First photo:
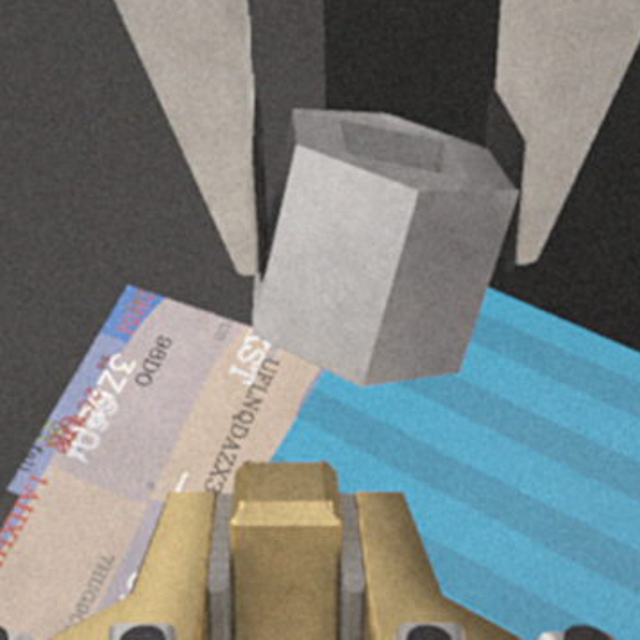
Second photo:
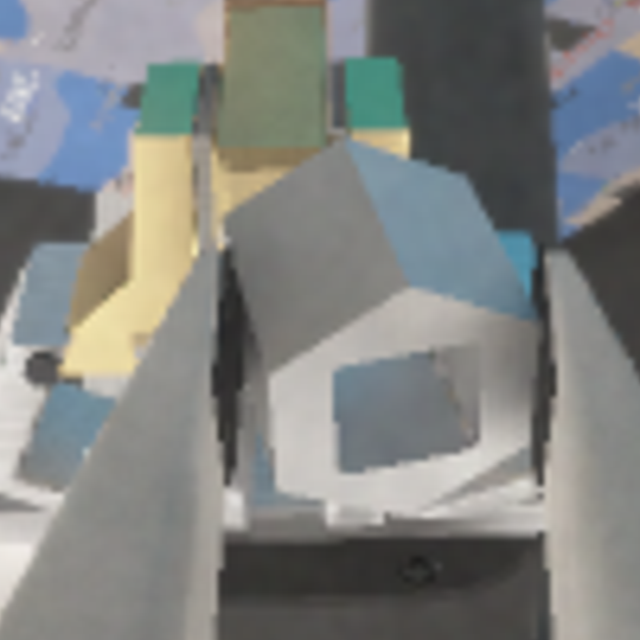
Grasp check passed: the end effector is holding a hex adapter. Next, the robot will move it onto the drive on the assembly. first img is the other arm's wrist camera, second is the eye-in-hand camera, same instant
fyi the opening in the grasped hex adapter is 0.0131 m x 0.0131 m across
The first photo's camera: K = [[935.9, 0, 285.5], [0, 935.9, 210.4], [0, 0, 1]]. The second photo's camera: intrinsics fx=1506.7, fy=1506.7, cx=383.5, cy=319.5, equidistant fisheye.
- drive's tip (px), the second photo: [270, 207]
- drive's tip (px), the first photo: [286, 480]
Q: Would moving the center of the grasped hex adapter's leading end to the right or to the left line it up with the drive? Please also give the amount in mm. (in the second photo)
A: left, 7.7 mm
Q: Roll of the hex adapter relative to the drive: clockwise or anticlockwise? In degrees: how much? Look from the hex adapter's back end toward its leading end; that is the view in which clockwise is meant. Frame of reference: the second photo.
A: anticlockwise, 1°
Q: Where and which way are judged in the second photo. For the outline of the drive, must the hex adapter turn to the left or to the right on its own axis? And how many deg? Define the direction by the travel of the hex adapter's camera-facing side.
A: right, 1°
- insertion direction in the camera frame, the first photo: [0.00, 0.97, 0.24]
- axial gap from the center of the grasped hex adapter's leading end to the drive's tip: 17.7 mm
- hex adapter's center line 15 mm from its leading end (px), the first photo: [383, 210]
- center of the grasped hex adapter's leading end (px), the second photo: [345, 252]
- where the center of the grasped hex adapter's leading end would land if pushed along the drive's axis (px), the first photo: [349, 461]
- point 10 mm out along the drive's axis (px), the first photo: [286, 403]
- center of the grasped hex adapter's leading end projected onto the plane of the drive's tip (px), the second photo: [341, 168]
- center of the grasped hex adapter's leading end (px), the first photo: [351, 326]
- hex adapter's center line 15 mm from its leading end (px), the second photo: [385, 352]
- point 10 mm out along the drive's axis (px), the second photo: [268, 254]
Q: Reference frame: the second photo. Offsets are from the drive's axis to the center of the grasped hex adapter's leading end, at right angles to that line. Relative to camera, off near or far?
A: Near
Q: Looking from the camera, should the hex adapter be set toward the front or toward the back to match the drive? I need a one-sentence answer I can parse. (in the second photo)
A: It should be set toward the back.
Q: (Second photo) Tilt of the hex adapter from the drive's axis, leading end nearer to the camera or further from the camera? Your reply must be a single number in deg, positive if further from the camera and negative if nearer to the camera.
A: -7
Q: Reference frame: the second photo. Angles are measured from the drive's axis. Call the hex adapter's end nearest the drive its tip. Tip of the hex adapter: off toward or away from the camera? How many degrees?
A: Toward, 7°
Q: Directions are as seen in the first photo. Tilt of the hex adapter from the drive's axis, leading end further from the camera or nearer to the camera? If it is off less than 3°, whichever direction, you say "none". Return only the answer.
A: further
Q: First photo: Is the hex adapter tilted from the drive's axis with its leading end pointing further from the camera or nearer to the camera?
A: further
